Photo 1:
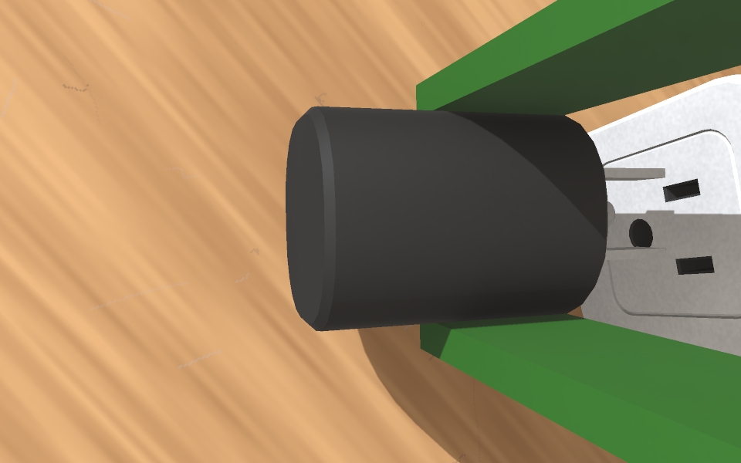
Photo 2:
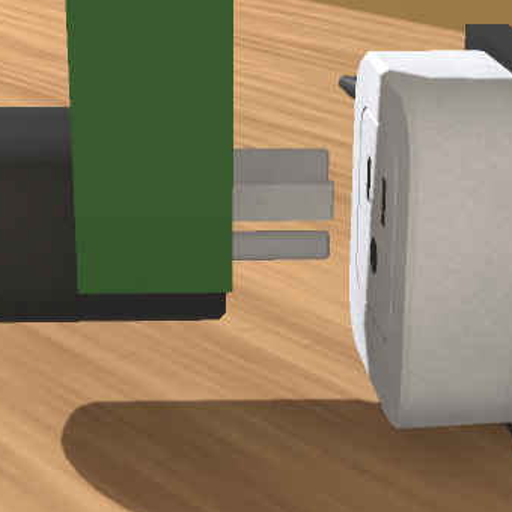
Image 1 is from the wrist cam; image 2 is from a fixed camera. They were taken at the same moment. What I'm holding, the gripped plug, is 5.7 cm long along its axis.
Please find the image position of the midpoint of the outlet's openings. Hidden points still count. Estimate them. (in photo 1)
[664, 231]
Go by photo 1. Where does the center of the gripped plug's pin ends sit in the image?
[631, 213]
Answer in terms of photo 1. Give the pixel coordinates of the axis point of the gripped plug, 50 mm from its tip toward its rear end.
[350, 218]
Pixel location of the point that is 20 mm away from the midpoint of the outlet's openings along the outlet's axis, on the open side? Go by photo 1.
[567, 244]
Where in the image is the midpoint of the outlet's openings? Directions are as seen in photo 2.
[374, 220]
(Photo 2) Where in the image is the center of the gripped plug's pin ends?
[330, 212]
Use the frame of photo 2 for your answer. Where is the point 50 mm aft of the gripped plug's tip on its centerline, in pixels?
[14, 213]
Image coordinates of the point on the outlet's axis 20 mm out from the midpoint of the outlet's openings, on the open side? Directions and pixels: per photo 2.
[250, 224]
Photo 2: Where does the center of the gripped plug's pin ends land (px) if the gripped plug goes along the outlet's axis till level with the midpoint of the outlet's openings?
[370, 211]
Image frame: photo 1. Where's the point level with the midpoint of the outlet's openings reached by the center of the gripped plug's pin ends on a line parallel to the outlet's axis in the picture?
[662, 209]
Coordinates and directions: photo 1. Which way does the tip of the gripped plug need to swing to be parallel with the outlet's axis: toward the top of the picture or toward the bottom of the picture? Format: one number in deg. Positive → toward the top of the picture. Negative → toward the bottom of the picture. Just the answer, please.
+5.1
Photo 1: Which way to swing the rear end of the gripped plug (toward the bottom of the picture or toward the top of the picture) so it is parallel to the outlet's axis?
down
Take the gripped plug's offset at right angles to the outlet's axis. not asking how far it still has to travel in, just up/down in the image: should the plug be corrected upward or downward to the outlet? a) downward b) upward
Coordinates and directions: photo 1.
a
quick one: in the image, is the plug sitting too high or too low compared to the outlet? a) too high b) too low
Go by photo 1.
a
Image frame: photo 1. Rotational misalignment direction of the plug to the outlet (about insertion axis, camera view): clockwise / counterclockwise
clockwise
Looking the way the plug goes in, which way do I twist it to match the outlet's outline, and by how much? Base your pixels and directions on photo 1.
Counterclockwise, 7.2°
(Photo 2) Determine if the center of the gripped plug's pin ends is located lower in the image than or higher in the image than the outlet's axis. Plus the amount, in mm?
higher, 1.5 mm
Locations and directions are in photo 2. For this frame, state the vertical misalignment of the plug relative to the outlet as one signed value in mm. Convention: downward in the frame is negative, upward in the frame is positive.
+1.5 mm
